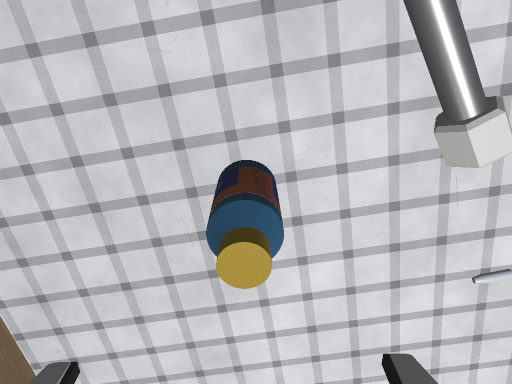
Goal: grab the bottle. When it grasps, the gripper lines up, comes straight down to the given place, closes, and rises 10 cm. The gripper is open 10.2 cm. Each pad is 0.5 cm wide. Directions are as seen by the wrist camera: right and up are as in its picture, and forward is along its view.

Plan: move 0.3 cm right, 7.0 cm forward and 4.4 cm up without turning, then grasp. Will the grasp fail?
Yes

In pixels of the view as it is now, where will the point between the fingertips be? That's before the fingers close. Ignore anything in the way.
(245, 217)

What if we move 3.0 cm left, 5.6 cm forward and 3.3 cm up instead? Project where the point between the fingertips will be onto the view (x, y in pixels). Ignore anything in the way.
(178, 240)

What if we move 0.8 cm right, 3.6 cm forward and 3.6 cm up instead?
(254, 240)
